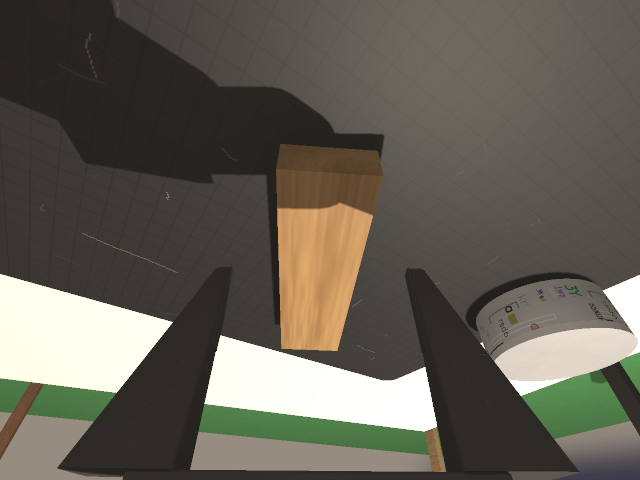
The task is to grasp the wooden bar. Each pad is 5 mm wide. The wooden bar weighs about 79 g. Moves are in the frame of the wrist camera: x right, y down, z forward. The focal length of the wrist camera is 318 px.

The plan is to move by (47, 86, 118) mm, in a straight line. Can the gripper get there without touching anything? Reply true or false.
true

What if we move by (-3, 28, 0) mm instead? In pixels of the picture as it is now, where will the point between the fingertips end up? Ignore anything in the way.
(312, 341)

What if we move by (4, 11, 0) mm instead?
(330, 297)
